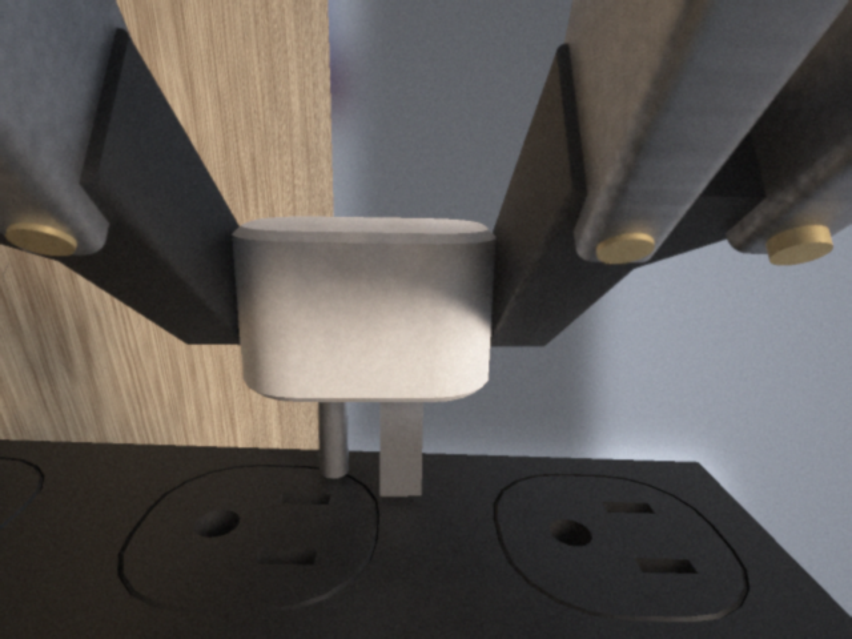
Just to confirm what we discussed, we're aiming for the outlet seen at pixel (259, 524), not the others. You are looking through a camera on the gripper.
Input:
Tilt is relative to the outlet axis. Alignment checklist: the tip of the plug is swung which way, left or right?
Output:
right

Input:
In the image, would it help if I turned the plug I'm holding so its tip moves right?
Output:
No

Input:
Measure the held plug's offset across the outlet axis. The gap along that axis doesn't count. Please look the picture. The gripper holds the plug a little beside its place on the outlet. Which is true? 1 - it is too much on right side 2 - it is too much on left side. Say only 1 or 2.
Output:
1

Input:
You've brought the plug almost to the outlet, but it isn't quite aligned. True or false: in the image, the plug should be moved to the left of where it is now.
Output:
True

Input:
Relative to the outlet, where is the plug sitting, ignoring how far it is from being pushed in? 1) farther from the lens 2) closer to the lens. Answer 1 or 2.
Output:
1
